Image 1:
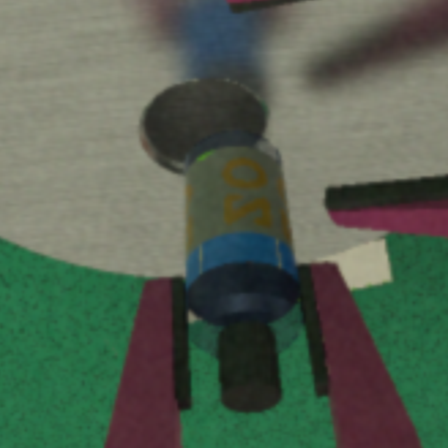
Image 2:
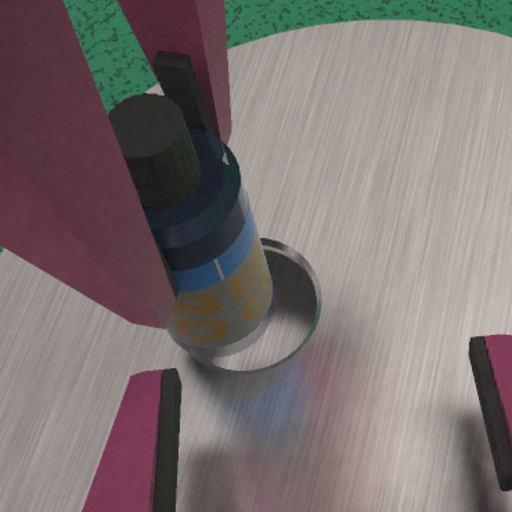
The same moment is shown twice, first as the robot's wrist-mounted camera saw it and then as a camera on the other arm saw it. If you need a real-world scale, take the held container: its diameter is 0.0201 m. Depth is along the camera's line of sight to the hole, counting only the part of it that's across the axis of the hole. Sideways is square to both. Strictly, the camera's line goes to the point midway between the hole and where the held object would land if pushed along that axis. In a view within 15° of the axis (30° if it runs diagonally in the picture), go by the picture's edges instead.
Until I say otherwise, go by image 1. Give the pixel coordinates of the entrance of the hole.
[205, 130]

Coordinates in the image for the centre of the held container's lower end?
[232, 160]

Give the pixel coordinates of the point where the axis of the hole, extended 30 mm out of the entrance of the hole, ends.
[211, 239]

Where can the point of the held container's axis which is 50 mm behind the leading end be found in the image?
[249, 371]

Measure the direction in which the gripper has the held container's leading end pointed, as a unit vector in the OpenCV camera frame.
[-0.10, -0.70, 0.70]

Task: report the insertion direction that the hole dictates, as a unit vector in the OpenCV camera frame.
[-0.11, -0.70, 0.70]

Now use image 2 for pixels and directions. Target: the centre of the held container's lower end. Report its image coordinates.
[221, 309]

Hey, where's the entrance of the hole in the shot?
[247, 303]

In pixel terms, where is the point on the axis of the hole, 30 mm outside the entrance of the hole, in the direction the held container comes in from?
[217, 225]

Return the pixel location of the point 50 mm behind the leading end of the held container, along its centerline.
[153, 148]

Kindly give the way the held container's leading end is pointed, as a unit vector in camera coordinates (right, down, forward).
[0.02, 0.48, 0.88]

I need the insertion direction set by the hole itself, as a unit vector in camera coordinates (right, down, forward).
[0.03, 0.47, 0.88]

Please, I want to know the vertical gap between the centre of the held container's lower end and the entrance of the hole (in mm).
7.5 mm

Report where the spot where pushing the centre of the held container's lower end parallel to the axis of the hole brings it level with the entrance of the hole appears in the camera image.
[228, 325]

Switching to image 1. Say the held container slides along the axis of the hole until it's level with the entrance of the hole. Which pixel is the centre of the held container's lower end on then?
[230, 136]

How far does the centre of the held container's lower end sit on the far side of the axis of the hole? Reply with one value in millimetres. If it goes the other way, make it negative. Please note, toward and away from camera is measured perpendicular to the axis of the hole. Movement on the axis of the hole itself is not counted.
2.1

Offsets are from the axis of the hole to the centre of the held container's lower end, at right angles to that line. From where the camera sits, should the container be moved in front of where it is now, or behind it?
in front

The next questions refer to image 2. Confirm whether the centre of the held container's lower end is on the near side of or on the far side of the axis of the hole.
near side

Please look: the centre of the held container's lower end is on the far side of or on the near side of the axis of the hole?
near side
